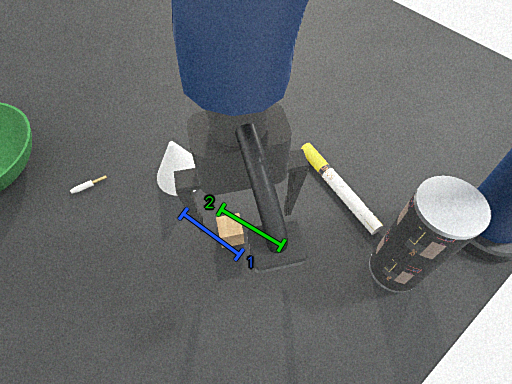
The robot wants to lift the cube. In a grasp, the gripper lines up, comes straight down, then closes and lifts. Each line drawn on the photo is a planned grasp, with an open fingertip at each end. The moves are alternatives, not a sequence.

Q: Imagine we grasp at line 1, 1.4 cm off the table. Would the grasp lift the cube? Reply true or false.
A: false

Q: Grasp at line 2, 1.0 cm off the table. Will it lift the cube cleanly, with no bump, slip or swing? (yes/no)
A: no
